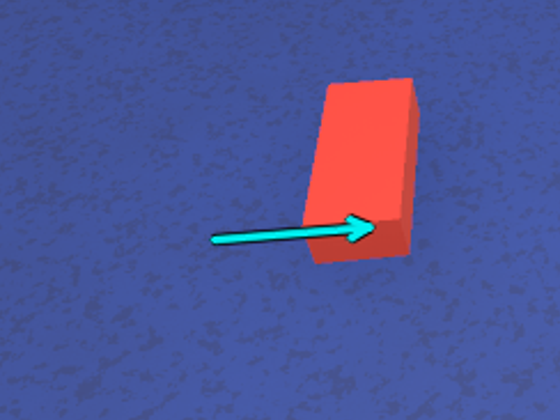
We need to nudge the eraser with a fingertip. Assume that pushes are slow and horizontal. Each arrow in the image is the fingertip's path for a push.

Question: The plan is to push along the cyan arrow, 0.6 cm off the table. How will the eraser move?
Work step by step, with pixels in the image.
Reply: The push goes from (214, 239) to (368, 227).
In the image, it goes mostly right.
The center of mass is at (366, 164).
The push's line passes below the center of mass.
Pushing right, below the center of mass, turns it counterclockwise.
Answer: It slides, and turns counterclockwise by about 30° (seen from above).
